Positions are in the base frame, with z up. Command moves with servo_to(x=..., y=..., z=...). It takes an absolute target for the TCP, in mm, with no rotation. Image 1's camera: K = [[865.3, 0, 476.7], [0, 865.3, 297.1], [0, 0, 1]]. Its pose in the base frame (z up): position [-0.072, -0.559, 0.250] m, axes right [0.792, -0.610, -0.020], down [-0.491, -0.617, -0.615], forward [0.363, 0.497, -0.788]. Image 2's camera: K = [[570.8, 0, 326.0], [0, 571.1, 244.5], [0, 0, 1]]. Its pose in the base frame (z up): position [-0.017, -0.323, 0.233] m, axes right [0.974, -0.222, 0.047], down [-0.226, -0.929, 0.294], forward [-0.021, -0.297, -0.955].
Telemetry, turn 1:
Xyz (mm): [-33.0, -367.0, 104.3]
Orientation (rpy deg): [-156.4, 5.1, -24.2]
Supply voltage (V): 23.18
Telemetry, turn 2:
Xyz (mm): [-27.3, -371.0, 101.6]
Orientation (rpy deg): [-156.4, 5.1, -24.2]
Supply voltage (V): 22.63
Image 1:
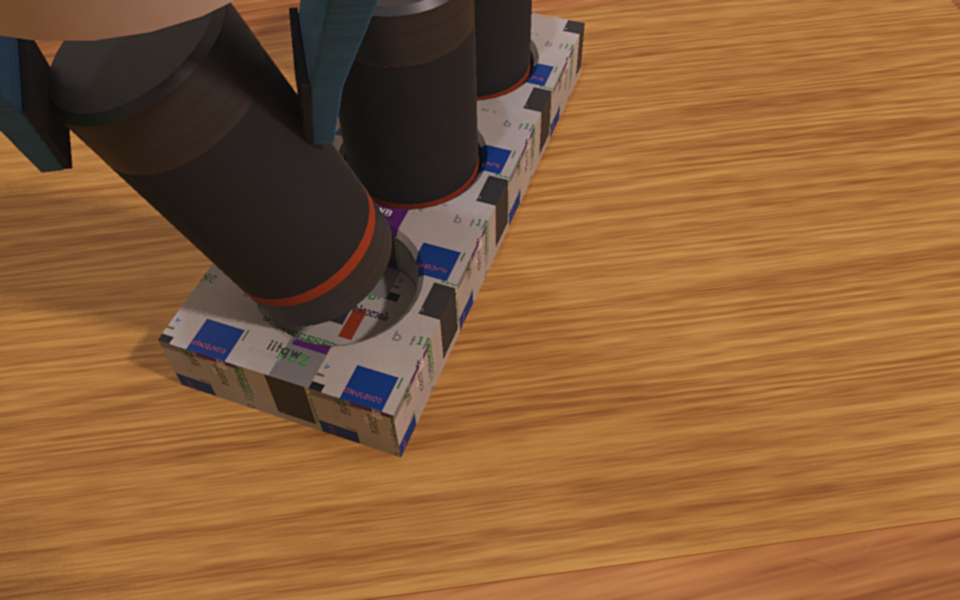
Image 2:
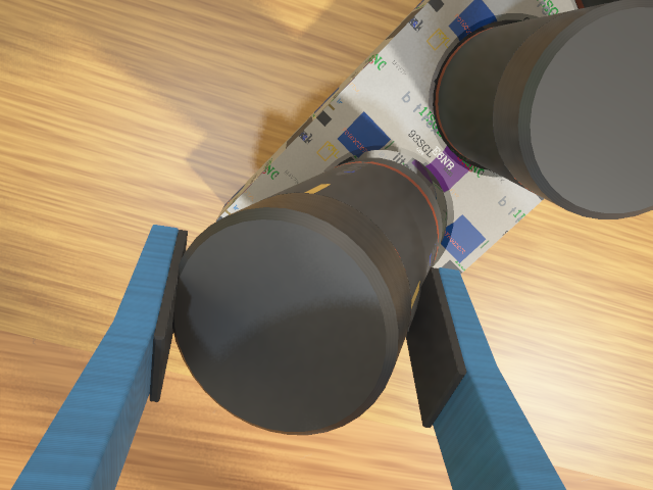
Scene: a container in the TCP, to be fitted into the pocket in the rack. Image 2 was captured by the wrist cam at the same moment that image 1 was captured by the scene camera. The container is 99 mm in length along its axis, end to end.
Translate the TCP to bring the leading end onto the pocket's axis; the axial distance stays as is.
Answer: servo_to(x=-24.1, y=-372.3, z=101.6)

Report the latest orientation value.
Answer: [-156.4, 5.1, -24.2]

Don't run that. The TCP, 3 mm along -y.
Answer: servo_to(x=-27.3, y=-374.0, z=101.6)
